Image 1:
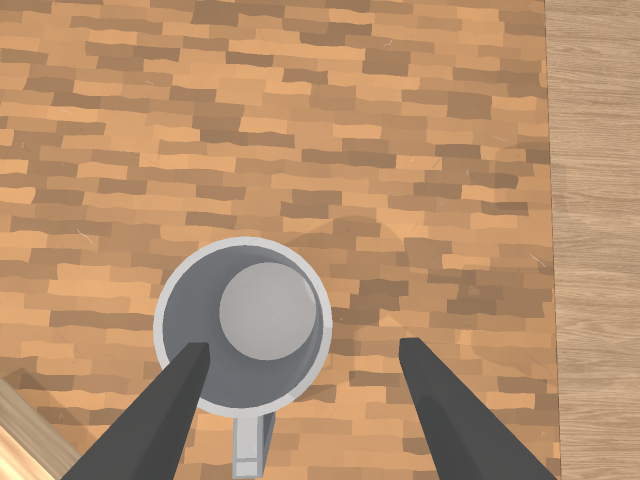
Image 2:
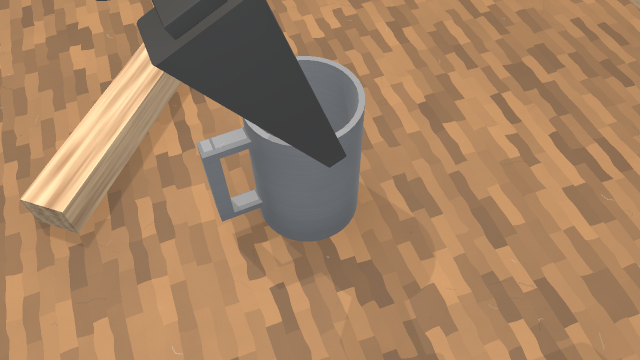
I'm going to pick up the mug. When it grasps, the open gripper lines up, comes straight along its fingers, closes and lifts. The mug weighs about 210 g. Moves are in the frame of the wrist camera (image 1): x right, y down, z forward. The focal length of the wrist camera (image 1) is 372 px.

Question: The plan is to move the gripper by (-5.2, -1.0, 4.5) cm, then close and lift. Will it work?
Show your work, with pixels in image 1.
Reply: Open fingertips: (124, 299) and (265, 297)
Their height above the table: 7.2 cm
Way in: clear.
The fingers overlap it by 3.2 cm from their tips.
Width at the pads: 0.6 cm
Once gripped, the pads press on it about 10° from head-on.
Weight: about 210 g
Center of mass: (260, 327)
The pads can hold that.
Answer: Yes

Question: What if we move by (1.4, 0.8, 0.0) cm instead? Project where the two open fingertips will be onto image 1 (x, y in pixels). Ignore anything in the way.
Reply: (251, 374) and (439, 369)

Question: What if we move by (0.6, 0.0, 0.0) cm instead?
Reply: (226, 351) and (415, 347)

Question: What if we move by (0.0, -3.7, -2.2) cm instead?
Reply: (186, 240) and (415, 238)

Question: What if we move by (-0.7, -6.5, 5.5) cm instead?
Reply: (230, 181) and (361, 181)
